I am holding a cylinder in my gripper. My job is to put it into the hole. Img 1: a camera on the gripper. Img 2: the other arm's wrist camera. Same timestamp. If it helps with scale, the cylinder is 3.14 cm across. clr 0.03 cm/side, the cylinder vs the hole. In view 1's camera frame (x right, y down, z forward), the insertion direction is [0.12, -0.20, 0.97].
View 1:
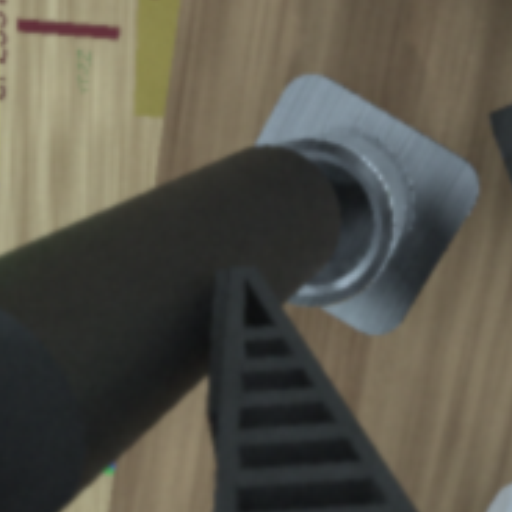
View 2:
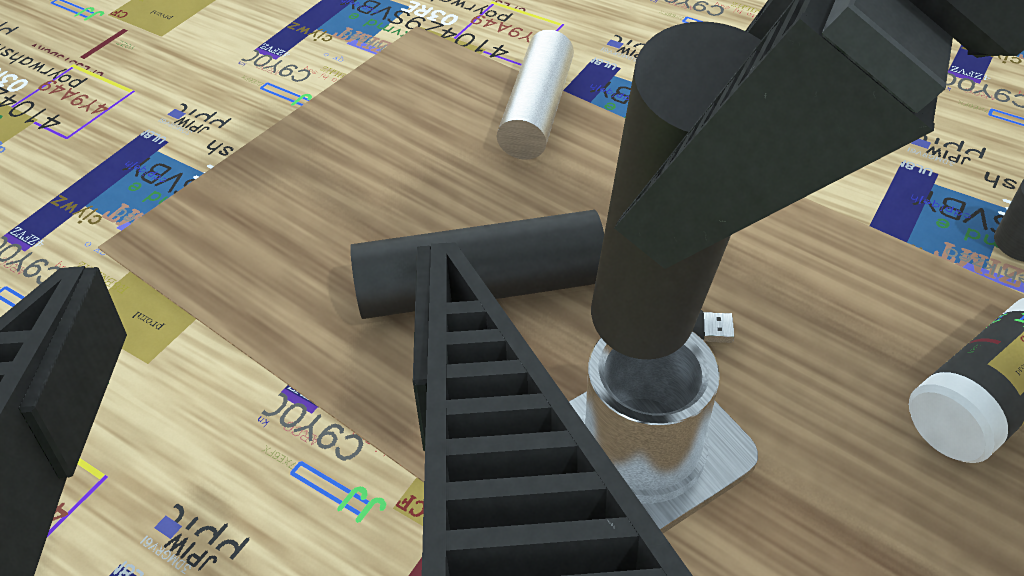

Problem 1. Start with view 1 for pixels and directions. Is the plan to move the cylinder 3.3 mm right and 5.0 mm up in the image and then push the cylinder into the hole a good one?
No. That move goes the wrong way. Tilt the cylinder's back end 9.0° right and 7.1° up in the image, pivoting on its tip. Shift the cylinder 3.3 mm right and 5.0 mm down in the image. Then guide it straight in.
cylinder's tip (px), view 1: [271, 217]
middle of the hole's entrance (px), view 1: [309, 224]
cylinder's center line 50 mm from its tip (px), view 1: [167, 285]
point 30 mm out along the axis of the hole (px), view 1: [286, 240]
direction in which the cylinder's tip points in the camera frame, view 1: [0.27, -0.31, 0.91]
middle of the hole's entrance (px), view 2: [653, 368]
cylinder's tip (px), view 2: [642, 312]
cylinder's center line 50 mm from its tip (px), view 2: [669, 220]
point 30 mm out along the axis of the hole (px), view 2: [662, 310]
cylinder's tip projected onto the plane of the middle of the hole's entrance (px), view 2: [635, 370]
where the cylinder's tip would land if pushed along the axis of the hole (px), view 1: [296, 203]
